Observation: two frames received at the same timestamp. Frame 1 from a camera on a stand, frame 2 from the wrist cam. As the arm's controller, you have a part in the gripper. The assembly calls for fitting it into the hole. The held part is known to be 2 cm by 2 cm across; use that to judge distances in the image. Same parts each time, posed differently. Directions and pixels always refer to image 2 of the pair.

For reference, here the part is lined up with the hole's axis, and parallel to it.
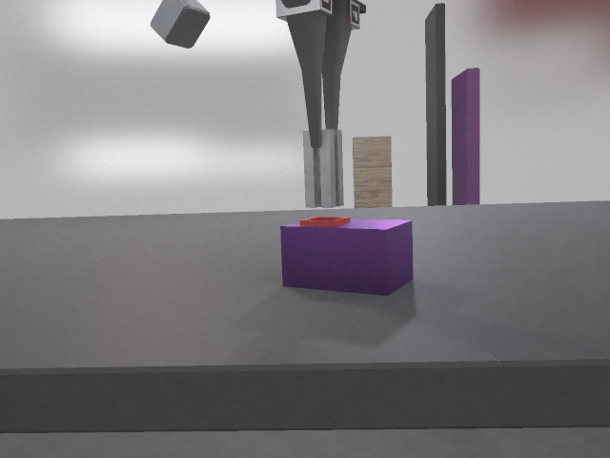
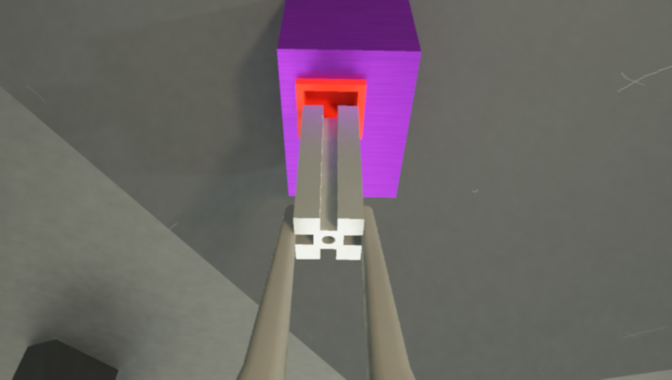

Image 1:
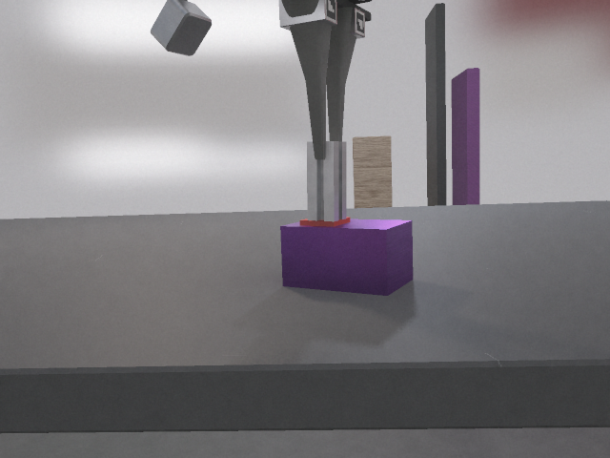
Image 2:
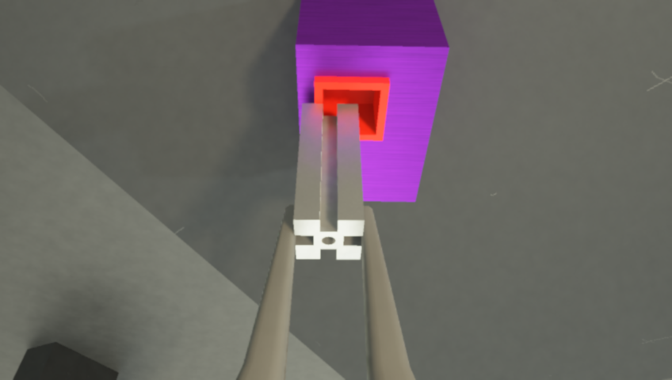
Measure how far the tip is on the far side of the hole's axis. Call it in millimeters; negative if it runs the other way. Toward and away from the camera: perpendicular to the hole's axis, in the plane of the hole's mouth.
5.1
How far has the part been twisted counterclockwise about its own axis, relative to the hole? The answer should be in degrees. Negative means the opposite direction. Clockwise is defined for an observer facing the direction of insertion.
0
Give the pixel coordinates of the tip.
[329, 125]
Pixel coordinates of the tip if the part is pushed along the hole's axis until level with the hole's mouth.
[329, 124]

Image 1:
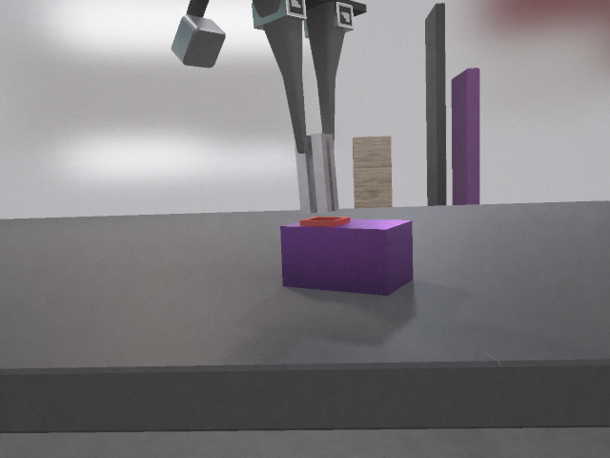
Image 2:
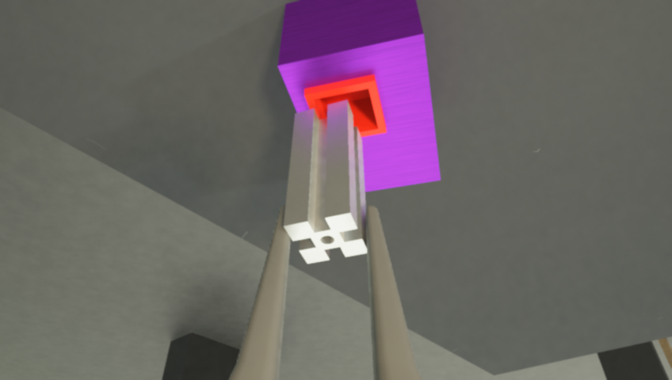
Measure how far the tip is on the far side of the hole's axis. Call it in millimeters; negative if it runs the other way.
1.4
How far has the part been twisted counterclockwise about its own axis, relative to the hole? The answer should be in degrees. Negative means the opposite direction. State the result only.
4
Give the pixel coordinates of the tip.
[329, 127]
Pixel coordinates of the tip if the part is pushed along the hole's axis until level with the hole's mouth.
[329, 117]

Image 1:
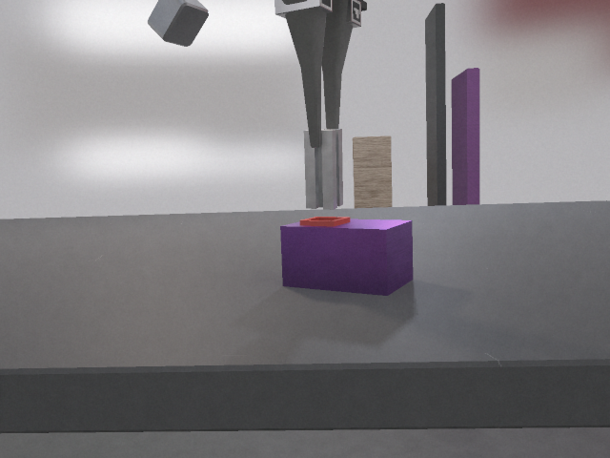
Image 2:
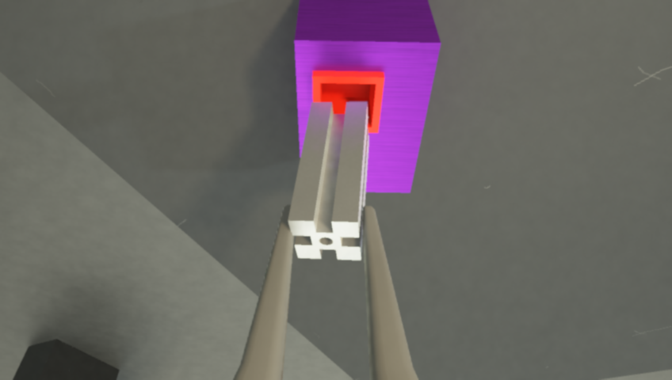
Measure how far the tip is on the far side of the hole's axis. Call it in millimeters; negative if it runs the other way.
1.1
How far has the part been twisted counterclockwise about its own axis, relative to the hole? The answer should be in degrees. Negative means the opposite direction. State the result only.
6
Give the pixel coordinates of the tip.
[341, 123]
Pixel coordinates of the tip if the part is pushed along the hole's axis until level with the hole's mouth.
[341, 108]

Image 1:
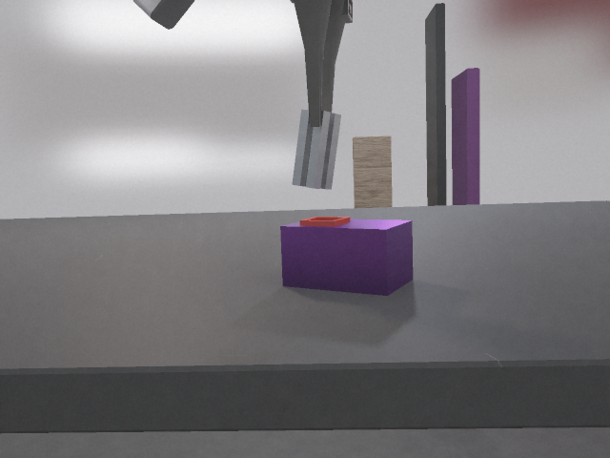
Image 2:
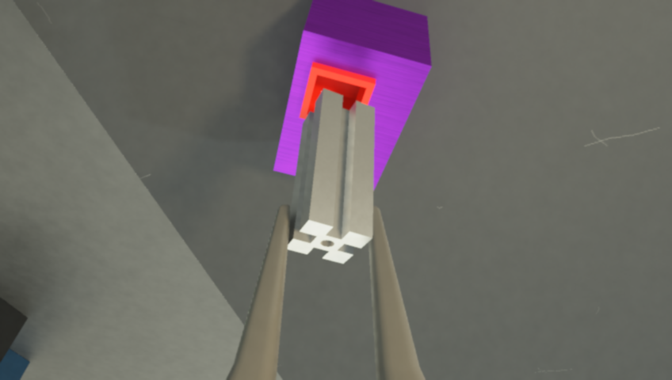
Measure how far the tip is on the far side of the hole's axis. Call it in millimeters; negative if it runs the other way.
-10.0
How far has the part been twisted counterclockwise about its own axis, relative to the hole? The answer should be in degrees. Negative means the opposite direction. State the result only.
-11
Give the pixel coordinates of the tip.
[337, 115]
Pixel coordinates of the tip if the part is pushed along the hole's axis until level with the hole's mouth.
[343, 82]

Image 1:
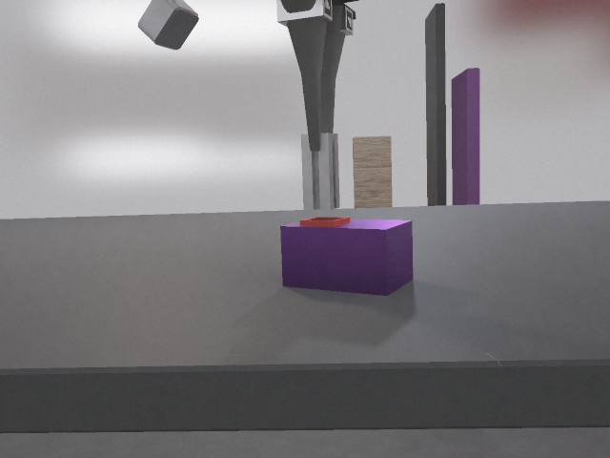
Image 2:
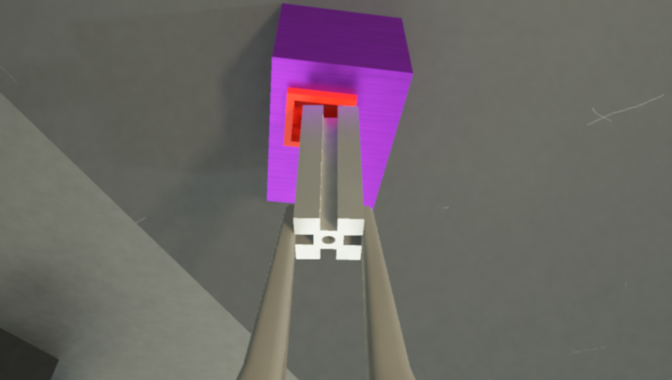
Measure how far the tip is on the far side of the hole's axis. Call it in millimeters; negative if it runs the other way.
-4.1
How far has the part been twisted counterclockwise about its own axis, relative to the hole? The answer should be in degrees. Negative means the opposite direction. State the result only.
6
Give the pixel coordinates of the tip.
[330, 127]
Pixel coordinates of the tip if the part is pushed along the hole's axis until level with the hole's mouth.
[330, 116]
